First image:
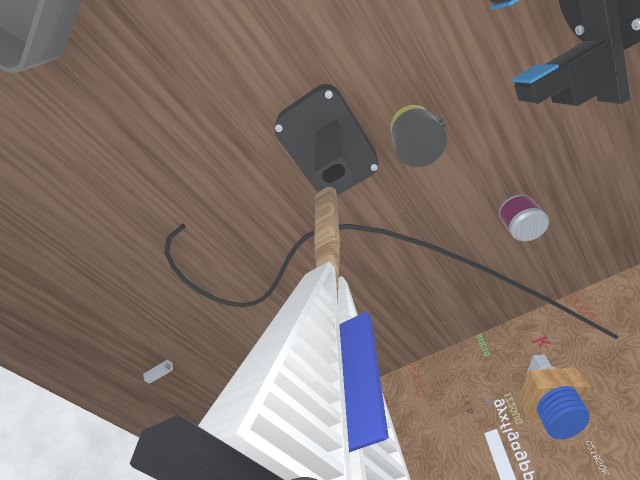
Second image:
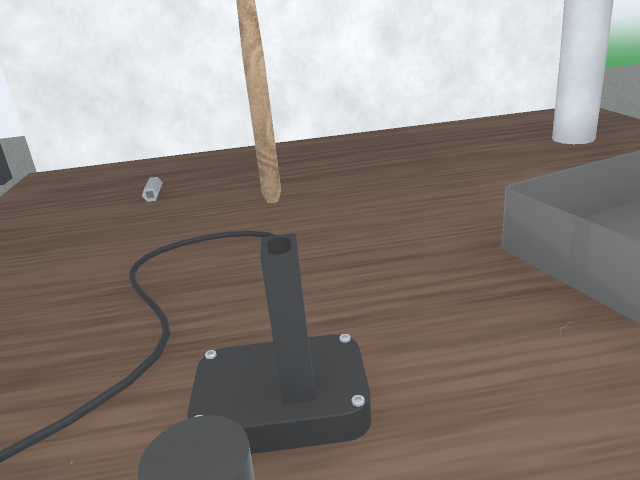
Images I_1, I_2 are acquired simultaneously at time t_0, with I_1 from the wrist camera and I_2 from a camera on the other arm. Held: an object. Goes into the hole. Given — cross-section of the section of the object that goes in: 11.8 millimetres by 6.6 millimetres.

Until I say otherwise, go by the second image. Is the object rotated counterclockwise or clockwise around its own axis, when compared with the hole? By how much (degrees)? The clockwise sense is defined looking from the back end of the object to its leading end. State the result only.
1° counterclockwise
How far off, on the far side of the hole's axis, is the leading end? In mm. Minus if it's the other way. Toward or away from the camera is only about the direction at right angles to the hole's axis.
5.5
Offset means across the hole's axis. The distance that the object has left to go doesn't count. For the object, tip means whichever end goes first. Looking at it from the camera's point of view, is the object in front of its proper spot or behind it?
behind
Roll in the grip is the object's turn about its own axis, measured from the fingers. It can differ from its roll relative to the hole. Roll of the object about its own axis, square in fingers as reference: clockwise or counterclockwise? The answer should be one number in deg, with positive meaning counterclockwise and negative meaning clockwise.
0
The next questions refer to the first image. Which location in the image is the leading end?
[325, 191]
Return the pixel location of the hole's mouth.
[333, 173]
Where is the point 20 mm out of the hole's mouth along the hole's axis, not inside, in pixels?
[334, 190]
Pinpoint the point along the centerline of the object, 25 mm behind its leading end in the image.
[326, 216]
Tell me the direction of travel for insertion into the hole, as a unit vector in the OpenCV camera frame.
[0.00, -0.57, 0.82]
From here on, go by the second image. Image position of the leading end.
[272, 199]
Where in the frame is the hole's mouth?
[278, 245]
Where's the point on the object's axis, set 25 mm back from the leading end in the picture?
[263, 129]
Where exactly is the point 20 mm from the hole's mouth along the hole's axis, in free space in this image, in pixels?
[271, 192]
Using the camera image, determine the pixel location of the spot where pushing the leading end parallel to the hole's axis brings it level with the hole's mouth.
[278, 239]
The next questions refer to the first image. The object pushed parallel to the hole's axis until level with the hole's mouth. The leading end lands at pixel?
[325, 178]
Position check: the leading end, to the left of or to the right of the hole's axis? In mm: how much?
4.7 mm left
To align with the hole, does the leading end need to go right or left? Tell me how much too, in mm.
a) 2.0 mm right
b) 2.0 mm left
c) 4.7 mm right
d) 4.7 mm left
c
